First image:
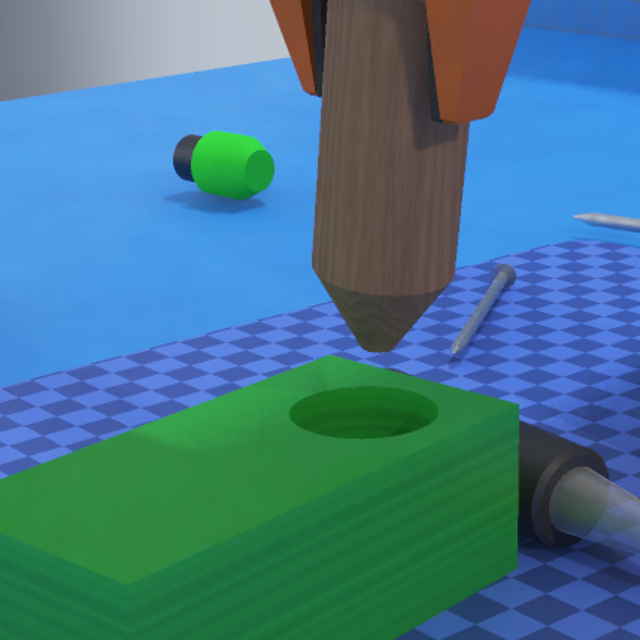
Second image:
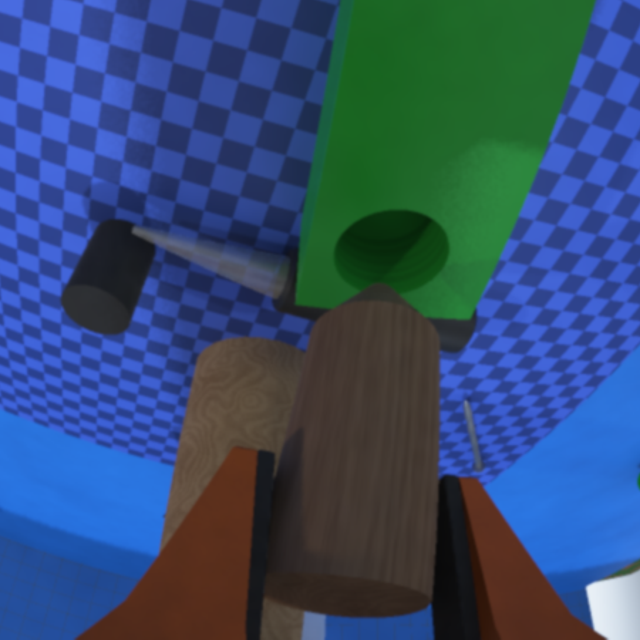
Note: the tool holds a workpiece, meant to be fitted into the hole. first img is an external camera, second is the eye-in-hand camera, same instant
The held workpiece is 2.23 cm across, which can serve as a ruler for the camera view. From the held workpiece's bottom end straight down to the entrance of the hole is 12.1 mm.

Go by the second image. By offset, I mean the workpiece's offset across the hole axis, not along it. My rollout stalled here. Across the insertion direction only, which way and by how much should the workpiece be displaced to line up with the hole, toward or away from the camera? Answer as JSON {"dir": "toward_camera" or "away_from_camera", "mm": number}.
{"dir": "away_from_camera", "mm": 1.8}
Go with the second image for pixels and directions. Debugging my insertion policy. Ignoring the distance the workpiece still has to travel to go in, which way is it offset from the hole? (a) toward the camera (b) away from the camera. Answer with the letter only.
a
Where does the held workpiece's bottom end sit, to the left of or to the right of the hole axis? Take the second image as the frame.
Left
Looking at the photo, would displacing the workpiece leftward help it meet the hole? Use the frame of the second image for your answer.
No
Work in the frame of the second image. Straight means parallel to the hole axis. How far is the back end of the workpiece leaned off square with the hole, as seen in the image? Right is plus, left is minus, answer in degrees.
-7°
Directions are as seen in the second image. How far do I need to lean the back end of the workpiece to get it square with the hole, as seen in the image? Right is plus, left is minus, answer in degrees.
7°
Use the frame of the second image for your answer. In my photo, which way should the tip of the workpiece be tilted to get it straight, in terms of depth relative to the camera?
Toward the camera
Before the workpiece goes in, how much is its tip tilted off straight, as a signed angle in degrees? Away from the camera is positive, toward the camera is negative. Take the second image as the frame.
+4°
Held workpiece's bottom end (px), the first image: (376, 346)
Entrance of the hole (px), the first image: (363, 411)
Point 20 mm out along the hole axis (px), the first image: (361, 293)
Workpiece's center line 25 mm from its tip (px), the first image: (389, 197)
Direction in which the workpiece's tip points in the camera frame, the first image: [-0.07, 0.90, 0.42]
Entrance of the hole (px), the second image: (391, 255)
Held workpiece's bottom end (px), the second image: (379, 293)
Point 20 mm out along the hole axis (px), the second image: (401, 328)
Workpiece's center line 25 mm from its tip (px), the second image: (368, 399)
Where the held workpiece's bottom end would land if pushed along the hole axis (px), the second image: (375, 251)
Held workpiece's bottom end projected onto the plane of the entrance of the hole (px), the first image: (378, 417)
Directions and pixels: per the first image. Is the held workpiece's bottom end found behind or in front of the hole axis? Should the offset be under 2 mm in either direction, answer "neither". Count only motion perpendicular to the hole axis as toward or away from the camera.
In front
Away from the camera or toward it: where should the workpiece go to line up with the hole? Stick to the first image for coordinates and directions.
Away from it
